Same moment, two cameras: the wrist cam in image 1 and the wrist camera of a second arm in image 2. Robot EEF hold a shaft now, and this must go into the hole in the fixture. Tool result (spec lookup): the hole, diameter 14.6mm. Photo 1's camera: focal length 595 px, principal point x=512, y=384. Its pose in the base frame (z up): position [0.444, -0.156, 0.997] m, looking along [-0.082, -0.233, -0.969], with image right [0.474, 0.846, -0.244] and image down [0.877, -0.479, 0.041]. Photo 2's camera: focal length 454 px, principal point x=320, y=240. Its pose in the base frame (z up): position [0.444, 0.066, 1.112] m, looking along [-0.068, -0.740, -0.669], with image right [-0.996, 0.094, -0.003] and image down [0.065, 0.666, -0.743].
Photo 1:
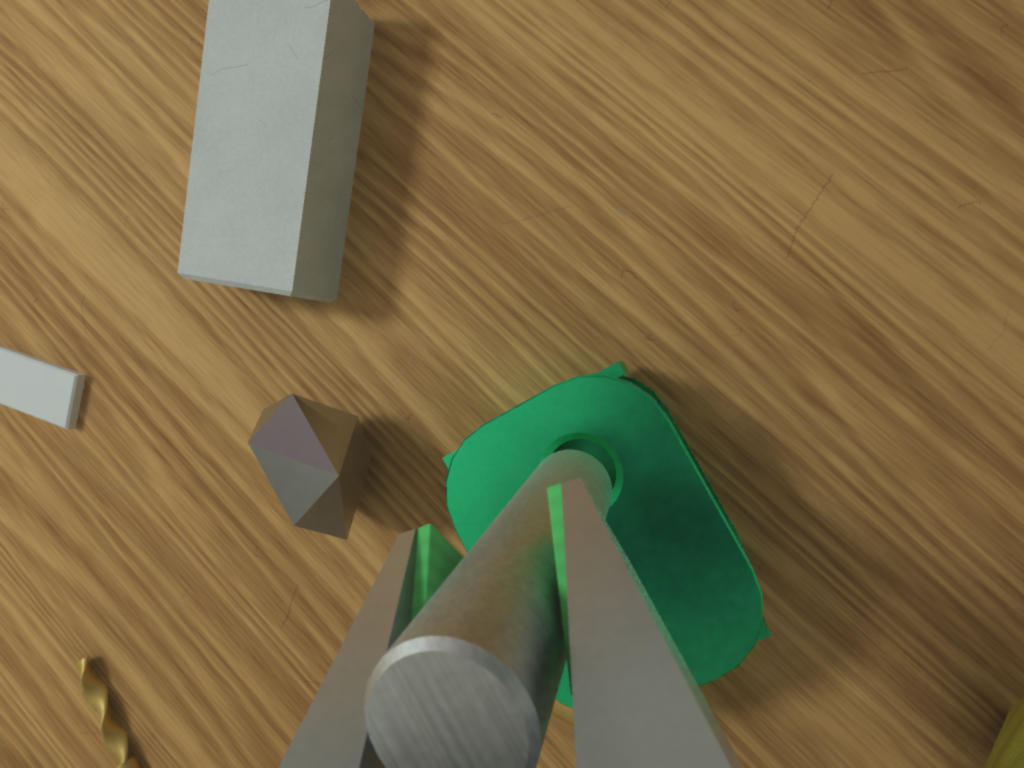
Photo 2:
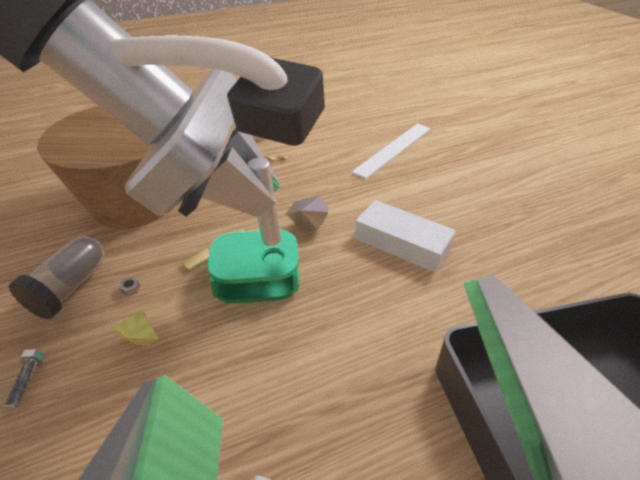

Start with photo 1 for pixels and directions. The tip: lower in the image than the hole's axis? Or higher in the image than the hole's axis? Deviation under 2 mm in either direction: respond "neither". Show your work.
Tip at x=572, y=487, hole at x=579, y=475
Gap along the axis ≈ 16.2 mm
Pushed straight in, it lands at x=583, y=471
Its miss has a component of 4.1 px up in the image
Scale that way ≈ 4.81 px/mm
Offset = 4.1 / 4.81 = 0.9 mm
Answer: neither
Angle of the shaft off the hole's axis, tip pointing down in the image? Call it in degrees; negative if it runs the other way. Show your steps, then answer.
Tip at x=572, y=487
50 mm back along its center line: x=497, y=631
If it were straight, that would be at x=498, y=594
The difference has a component of 37.9 px down in the image
At about 9.96 px/mm, that's 37.9 / 9.96 = 3.8 mm
Its rear end leans asin(3.8 / 50) = 4° that way, so its tip points up in the image
Answer: -4
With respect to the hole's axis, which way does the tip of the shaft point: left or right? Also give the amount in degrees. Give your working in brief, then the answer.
Tip at x=572, y=487
50 mm back along its center line: x=497, y=631
If it were straight, that would be at x=498, y=594
The difference has a component of 1.4 px left
At about 9.83 px/mm, that's 1.4 / 9.83 = 0.1 mm
Its rear end leans asin(0.1 / 50) = 0° that way
Answer: 0 deg
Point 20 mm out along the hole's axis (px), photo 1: x=564, y=496
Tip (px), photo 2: x=271, y=240
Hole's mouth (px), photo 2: x=272, y=255
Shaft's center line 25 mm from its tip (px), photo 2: x=266, y=212
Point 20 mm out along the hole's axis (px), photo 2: x=270, y=235
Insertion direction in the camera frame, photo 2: [0.00, 0.74, 0.67]
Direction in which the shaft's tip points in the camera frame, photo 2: [0.07, 0.76, 0.64]
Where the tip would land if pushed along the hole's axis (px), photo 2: x=273, y=256
